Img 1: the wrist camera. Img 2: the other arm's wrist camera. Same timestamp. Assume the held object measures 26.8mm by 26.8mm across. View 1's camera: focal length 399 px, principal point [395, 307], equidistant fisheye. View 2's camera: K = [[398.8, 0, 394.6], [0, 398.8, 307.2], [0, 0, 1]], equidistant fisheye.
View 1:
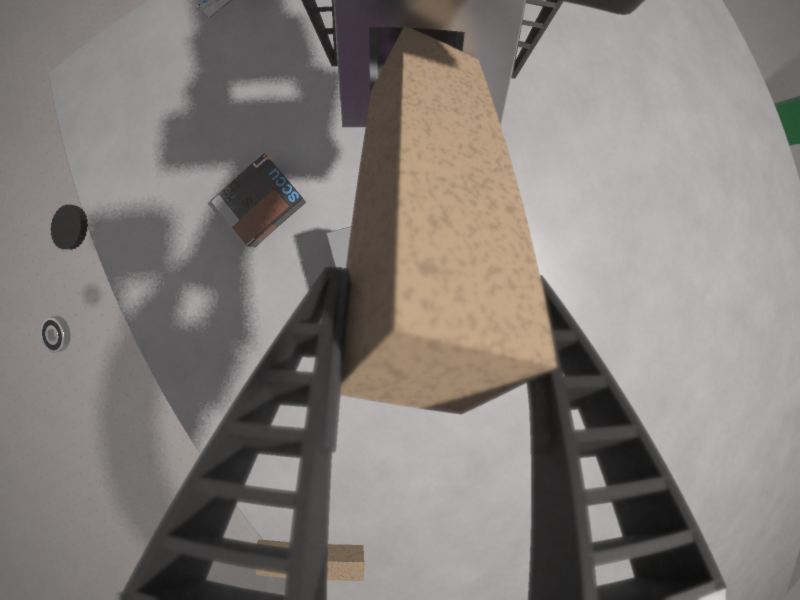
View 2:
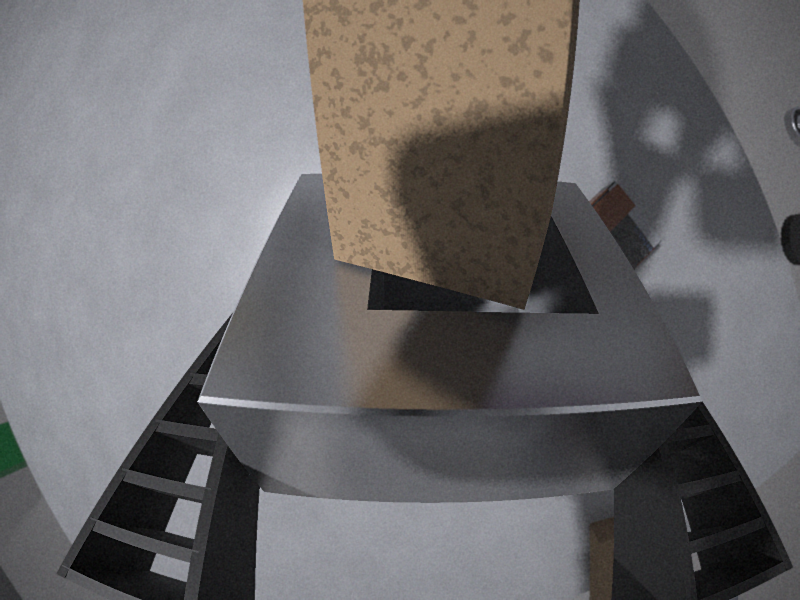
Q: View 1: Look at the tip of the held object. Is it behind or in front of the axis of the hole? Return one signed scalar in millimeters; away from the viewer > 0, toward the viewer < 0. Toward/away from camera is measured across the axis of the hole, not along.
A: 1
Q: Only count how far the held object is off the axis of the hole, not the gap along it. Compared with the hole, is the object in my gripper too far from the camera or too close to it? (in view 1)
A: It's too far from the camera.
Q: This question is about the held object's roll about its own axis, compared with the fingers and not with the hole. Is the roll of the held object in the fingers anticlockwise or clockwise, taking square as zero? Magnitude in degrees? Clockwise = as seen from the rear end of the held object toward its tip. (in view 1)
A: clockwise, 24 deg
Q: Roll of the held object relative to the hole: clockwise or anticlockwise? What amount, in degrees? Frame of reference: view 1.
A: clockwise, 23 deg
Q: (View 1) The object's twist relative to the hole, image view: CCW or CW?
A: CW
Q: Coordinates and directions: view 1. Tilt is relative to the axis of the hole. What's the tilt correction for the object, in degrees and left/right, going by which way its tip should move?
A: 2° right
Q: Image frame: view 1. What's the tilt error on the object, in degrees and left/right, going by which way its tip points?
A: 2° left
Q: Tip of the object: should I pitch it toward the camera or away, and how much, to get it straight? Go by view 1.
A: Away, 2°
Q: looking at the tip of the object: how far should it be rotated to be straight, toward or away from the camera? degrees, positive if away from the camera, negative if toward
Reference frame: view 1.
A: +2°
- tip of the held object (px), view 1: [423, 73]
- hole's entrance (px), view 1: [414, 69]
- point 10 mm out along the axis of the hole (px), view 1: [414, 80]
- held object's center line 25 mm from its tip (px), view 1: [426, 109]
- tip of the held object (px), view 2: [455, 232]
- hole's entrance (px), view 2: [475, 242]
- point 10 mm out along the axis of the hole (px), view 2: [483, 183]
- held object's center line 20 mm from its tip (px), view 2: [461, 103]
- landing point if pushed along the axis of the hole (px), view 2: [455, 236]
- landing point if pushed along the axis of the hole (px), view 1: [423, 73]
